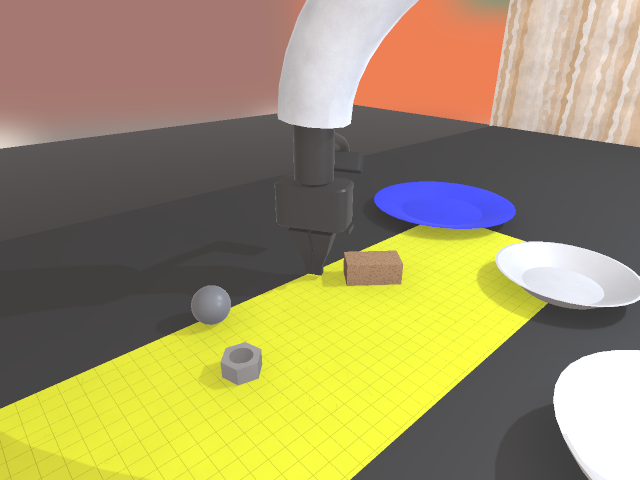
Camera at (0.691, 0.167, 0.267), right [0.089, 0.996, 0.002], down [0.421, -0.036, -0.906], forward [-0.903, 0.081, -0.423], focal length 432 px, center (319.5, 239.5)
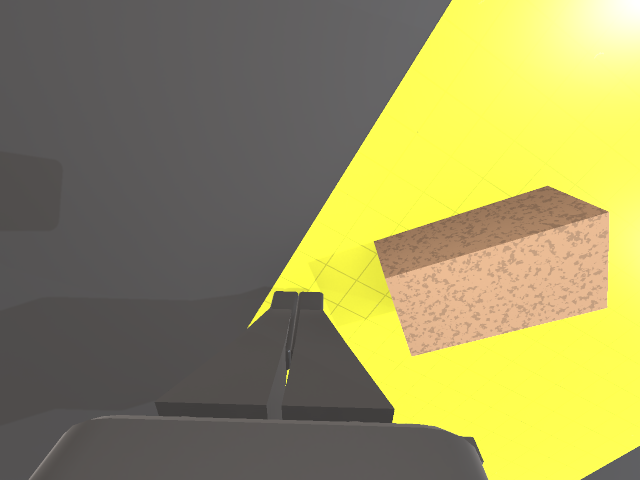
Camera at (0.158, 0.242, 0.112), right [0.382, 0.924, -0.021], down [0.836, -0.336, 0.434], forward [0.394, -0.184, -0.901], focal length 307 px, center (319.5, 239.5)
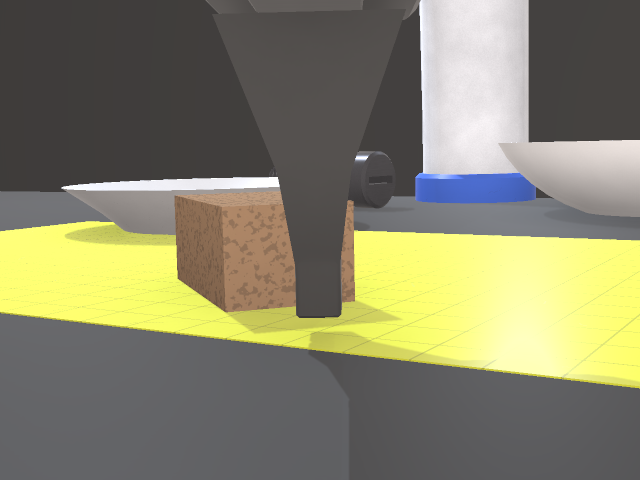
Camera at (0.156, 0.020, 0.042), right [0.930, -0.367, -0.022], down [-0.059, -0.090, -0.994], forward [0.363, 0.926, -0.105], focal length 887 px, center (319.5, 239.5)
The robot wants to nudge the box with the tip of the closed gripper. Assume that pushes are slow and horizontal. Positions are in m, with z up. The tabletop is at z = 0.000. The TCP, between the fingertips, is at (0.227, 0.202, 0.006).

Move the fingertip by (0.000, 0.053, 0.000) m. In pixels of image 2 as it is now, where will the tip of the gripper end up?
(423, 259)

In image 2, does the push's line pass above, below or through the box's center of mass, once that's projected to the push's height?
Above it

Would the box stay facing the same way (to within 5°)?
No.

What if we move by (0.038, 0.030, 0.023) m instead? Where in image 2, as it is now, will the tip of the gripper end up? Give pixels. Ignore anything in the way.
(406, 387)

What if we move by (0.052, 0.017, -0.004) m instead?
(374, 366)
